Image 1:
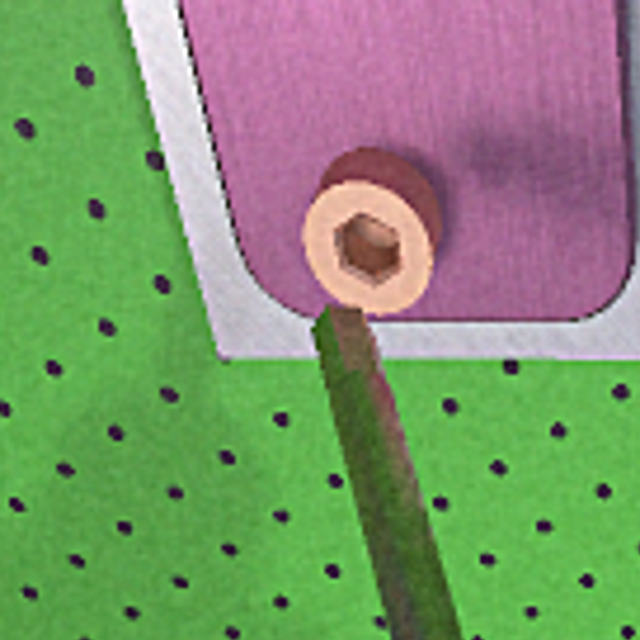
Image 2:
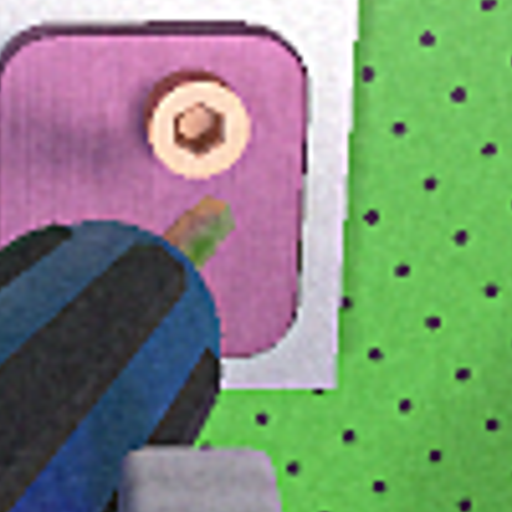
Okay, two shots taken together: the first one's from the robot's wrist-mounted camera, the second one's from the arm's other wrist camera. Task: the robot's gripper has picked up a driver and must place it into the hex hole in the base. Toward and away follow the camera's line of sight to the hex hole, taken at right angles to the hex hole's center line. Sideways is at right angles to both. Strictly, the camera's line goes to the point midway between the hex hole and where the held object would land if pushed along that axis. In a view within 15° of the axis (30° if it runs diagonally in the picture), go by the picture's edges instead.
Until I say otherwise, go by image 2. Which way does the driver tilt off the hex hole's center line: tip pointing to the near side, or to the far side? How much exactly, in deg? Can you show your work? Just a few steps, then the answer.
Tip at (212, 218)
50 mm back along its center line: (136, 301)
If it were straight, that would be at (300, 389)
The difference has a component of 141.5 px to the near side
At about 10.14 px/mm, that's 141.5 / 10.14 = 14.0 mm
Its back end leans asin(14.0 / 50) = 16° that way, so its tip points to the far side
So: far side, 16°
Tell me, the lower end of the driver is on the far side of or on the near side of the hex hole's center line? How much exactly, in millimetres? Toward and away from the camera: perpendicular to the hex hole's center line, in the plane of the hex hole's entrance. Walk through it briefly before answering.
Image 2: tip at (212, 218), hex hole at (199, 130)
Image 1: tip at (341, 328), hex hole at (368, 250)
Let g be the gap along the axis, d the offset away from image 2's camera, and s the offset to the right in image 2
s ≈ -4.0 mm
In image 2 it looks 9.9 mm out along the axis: 0.3 g + 0.95 d + 0.03 s = 9.9
In image 1 it looks 7.0 mm out along the axis: 0.46 g - 0.48 d + 0.75 s = 7.0
Solving: g = 24.6 mm, d = 2.8 mm
So: far side, 2.8 mm
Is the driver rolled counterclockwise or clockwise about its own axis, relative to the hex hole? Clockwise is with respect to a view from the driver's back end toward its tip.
counterclockwise
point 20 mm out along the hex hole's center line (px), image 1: (336, 350)
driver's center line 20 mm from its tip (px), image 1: (382, 474)
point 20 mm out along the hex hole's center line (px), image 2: (225, 173)
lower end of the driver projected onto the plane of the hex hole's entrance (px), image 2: (182, 161)
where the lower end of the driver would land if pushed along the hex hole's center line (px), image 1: (381, 206)
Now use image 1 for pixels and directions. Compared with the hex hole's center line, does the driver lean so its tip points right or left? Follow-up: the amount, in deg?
left, 20°
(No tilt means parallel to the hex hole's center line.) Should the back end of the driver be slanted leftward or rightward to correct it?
It should be slanted leftward.
